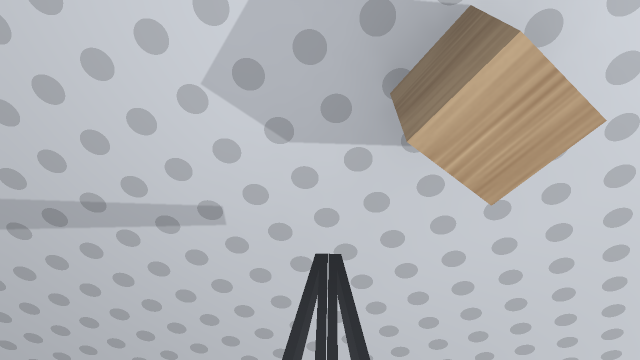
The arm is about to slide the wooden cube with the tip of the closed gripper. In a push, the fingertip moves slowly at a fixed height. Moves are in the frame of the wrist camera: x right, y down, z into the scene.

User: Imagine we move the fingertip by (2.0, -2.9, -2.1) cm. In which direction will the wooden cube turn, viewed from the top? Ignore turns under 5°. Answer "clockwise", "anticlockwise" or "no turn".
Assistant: clockwise

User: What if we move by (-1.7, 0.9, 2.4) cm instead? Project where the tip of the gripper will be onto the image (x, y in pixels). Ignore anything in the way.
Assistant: (271, 274)
